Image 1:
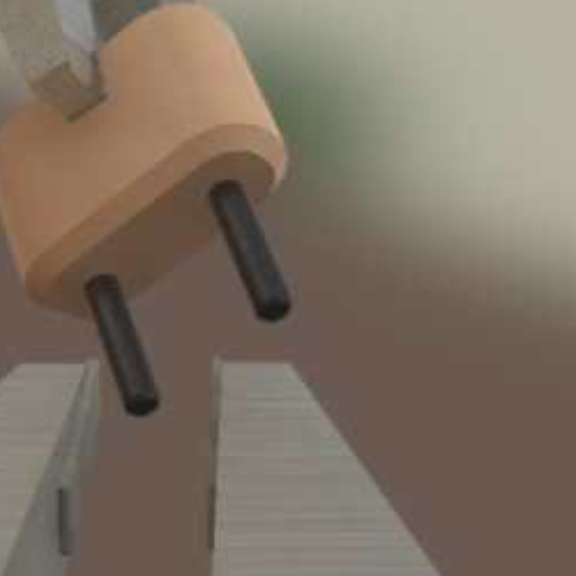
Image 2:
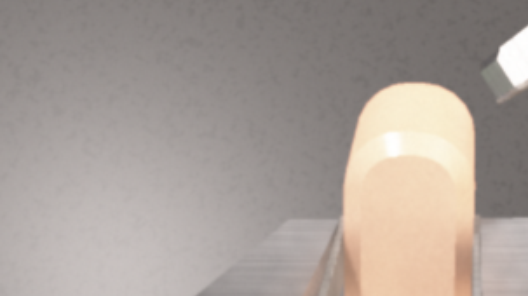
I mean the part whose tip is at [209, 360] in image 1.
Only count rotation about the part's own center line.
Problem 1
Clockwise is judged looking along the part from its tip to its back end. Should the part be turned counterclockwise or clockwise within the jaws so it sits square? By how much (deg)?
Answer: clockwise, 2 degrees
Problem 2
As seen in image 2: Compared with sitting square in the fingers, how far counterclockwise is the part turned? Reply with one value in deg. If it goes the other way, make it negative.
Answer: -2
